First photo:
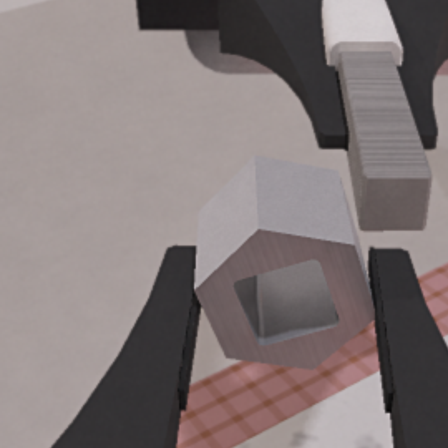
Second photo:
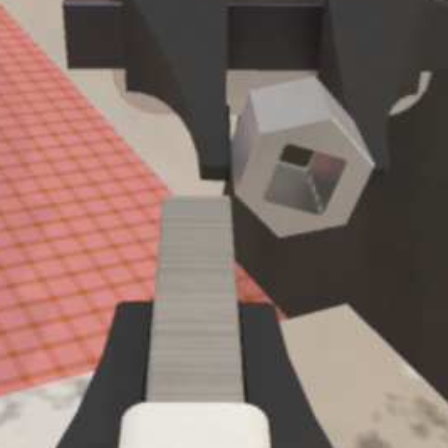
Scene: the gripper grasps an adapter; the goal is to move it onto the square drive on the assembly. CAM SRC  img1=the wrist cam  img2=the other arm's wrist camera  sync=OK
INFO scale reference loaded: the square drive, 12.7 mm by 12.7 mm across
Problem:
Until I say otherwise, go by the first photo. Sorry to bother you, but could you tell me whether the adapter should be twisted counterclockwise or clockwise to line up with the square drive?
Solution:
Clockwise
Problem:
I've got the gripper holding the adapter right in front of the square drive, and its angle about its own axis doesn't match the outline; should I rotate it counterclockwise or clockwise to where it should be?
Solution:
Rotate it 17.5° clockwise.
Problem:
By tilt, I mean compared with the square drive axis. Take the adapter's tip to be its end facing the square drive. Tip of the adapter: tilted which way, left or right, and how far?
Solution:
2.1° to the left
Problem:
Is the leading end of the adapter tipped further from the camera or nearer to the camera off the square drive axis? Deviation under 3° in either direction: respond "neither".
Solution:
neither
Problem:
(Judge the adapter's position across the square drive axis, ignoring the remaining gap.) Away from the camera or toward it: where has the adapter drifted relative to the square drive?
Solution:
Toward it
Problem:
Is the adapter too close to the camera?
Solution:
Yes.
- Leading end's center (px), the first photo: [280, 224]
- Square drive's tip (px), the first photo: [395, 204]
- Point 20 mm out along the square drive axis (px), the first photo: [410, 267]
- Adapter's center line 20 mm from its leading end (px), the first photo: [286, 295]
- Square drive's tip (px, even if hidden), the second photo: [195, 223]
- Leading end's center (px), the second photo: [304, 180]
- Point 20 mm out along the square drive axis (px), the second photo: [196, 176]
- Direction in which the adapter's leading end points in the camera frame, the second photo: [0.01, 0.57, -0.82]
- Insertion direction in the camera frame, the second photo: [-0.03, 0.57, -0.82]
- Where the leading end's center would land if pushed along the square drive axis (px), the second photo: [311, 208]
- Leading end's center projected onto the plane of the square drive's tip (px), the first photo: [279, 189]
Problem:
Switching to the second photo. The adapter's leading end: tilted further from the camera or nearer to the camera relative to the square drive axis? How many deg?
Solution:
Further, 0.8°
